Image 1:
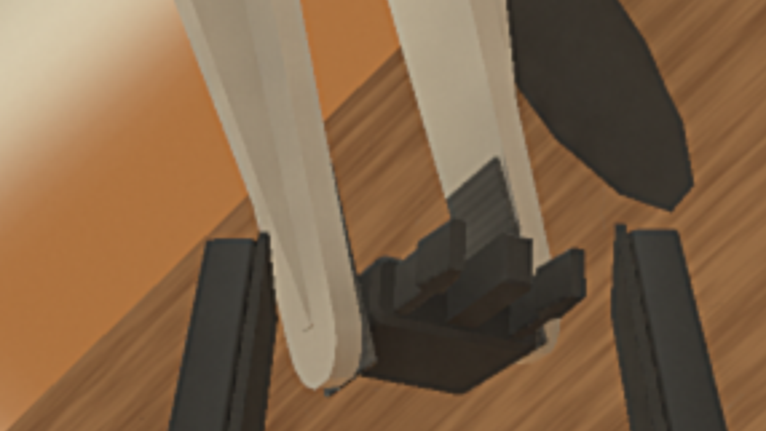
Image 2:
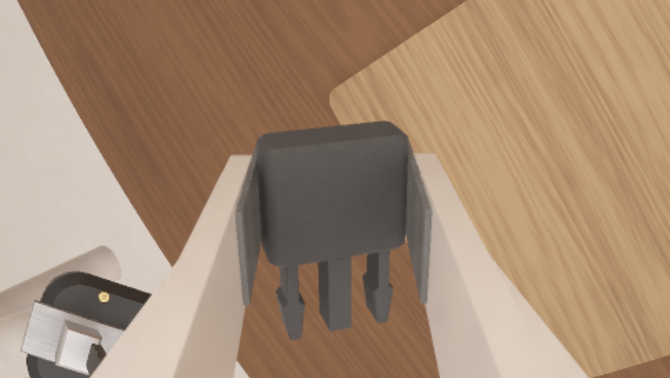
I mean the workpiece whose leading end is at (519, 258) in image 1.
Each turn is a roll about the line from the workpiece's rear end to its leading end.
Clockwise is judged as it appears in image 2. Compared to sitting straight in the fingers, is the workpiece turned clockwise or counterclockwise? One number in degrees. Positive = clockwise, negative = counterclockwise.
-17
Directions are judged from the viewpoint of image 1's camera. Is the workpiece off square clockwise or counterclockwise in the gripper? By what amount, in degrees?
Clockwise, 17°
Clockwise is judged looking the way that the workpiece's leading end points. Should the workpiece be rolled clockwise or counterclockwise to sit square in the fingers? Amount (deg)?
Clockwise, 17°
